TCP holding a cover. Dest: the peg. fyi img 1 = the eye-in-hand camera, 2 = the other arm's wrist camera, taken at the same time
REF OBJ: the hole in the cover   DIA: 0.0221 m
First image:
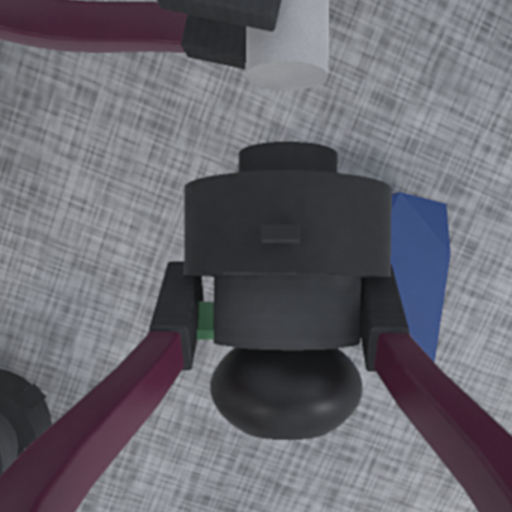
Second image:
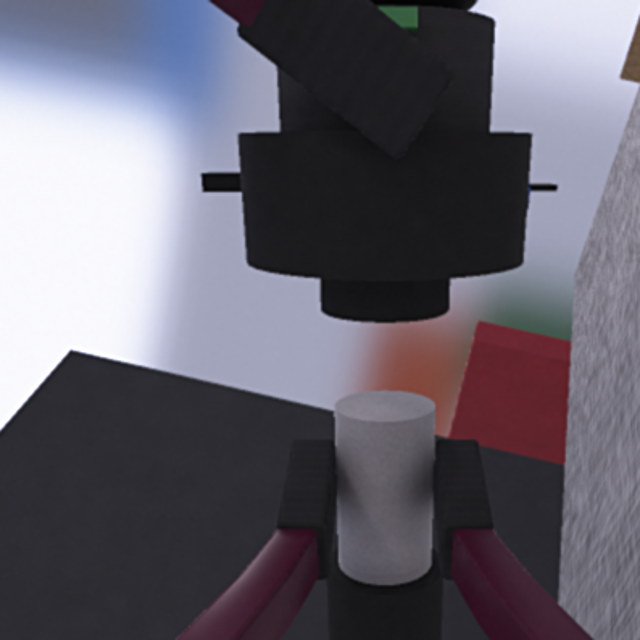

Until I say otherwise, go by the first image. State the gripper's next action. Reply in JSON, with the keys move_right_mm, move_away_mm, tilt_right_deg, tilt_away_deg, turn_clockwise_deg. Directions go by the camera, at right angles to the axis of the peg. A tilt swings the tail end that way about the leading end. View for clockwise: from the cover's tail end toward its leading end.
{"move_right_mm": -0.4, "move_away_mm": 0.0, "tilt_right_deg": 0, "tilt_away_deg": 0, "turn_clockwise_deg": 0}
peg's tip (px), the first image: (287, 76)
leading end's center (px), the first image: (288, 153)
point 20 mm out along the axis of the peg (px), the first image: (286, 157)
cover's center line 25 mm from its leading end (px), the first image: (287, 253)
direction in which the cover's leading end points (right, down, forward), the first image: [0.01, -1.00, -0.03]
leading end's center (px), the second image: (385, 309)
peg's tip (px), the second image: (385, 405)
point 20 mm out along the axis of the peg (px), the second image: (385, 305)
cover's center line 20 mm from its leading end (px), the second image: (385, 199)
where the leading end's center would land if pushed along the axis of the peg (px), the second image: (385, 404)
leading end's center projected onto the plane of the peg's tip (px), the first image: (288, 76)
